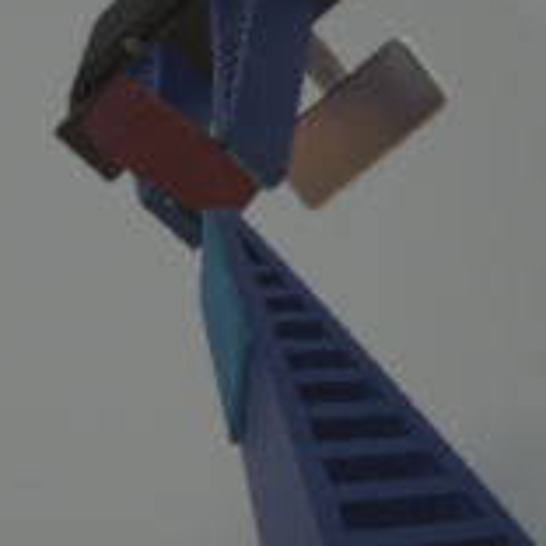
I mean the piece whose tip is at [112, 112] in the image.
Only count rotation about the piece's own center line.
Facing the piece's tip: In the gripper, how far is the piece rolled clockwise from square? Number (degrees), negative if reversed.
-16.7
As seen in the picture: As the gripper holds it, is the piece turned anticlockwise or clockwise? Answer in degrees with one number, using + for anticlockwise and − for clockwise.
16.7
